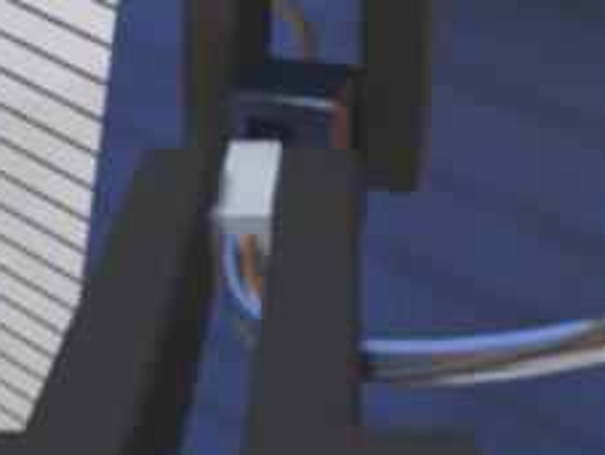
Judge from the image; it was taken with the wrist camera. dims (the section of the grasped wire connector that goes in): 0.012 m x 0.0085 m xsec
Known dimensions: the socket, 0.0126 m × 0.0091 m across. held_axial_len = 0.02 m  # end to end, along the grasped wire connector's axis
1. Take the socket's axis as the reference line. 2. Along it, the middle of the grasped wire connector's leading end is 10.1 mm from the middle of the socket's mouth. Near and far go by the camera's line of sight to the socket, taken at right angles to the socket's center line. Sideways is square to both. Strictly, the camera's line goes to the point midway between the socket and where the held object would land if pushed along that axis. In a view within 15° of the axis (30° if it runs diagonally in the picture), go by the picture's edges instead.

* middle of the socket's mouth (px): (269, 150)
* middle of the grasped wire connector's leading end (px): (257, 171)
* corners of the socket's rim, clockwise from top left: (245, 116), (291, 122), (293, 182), (247, 176)
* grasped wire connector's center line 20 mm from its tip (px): (242, 253)
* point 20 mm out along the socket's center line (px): (229, 216)
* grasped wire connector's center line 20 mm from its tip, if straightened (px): (211, 246)
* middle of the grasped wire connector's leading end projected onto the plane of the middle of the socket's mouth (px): (276, 141)
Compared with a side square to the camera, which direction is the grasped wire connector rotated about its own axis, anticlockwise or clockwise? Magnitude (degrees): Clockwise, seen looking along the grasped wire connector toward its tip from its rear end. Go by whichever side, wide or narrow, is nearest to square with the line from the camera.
anticlockwise, 12 deg
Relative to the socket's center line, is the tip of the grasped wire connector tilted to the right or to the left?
left
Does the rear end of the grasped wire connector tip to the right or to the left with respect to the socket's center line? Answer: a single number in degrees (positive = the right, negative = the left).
13
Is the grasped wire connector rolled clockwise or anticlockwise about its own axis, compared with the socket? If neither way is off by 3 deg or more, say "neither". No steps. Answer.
neither
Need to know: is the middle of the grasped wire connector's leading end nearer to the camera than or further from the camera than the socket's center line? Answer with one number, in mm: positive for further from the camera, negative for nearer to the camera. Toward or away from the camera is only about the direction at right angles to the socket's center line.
-2.5
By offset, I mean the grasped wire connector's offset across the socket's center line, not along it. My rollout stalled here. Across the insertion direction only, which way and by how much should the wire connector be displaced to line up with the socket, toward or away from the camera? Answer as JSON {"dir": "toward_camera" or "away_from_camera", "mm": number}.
{"dir": "away_from_camera", "mm": 2.5}
